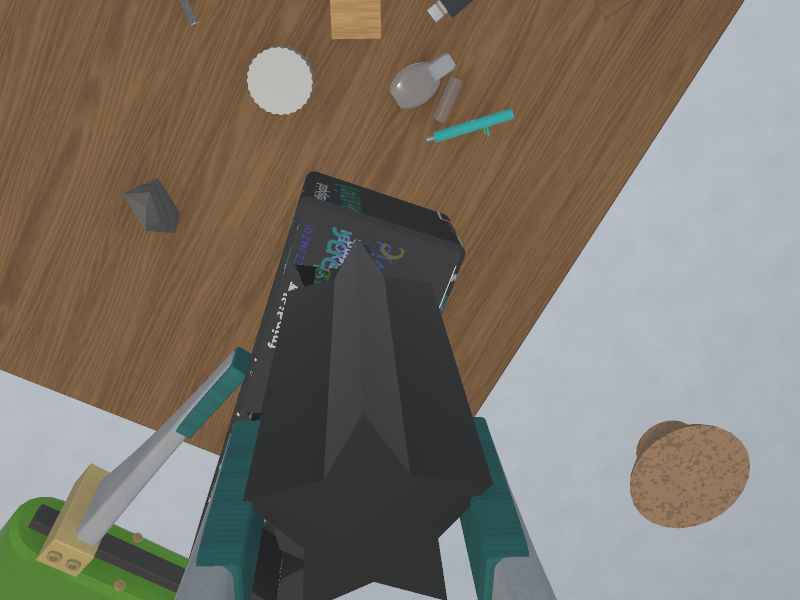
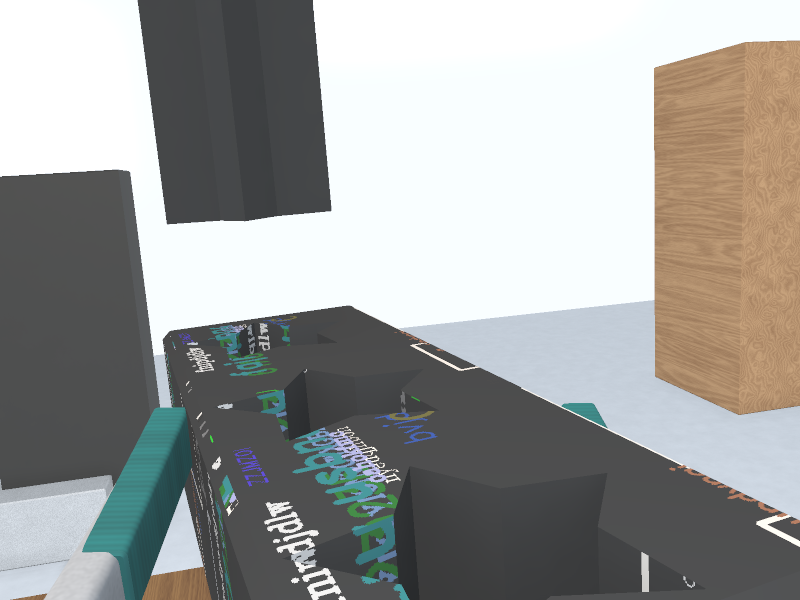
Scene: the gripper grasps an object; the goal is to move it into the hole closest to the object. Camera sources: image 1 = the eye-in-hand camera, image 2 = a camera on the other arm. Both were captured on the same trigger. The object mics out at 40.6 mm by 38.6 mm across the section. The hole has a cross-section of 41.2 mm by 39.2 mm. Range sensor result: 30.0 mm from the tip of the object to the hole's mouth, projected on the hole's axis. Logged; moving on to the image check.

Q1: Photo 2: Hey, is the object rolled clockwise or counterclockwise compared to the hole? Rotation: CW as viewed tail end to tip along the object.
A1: counterclockwise
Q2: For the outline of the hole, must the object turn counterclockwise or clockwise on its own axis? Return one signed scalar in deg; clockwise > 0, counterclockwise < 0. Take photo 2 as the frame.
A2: 22
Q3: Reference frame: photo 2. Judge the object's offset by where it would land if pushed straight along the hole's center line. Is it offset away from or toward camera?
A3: Away
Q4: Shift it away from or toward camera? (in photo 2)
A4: Toward
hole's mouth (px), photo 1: (347, 301)
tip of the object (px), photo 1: (361, 308)
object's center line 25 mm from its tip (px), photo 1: (362, 345)
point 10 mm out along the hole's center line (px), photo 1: (347, 312)
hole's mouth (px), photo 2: (269, 337)
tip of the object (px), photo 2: (252, 216)
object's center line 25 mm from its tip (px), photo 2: (241, 117)
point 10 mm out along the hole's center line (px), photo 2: (265, 298)
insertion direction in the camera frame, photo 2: [0.07, 0.98, 0.18]
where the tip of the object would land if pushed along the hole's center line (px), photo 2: (264, 329)
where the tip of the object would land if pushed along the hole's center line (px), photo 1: (359, 273)
